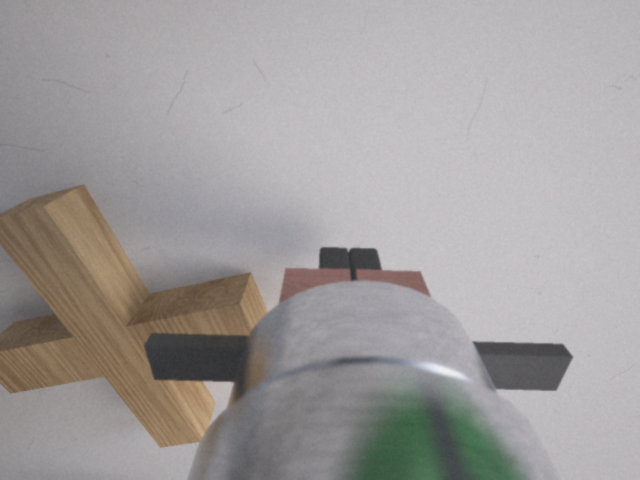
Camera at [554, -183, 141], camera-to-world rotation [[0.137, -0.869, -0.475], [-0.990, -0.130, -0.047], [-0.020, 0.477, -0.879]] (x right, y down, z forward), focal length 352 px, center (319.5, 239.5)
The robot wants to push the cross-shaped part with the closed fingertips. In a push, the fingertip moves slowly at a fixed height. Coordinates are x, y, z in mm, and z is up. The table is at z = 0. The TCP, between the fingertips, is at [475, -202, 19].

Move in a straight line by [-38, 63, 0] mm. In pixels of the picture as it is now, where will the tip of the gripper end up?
[196, 322]

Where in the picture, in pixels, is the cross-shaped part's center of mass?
[127, 334]

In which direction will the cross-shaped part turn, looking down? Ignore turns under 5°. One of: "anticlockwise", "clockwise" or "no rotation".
no rotation

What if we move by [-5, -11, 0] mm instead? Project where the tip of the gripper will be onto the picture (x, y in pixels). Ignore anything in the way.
[370, 284]

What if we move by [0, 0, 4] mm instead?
[347, 276]

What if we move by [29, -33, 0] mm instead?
[445, 218]

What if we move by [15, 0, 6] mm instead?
[354, 246]

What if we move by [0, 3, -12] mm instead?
[339, 254]
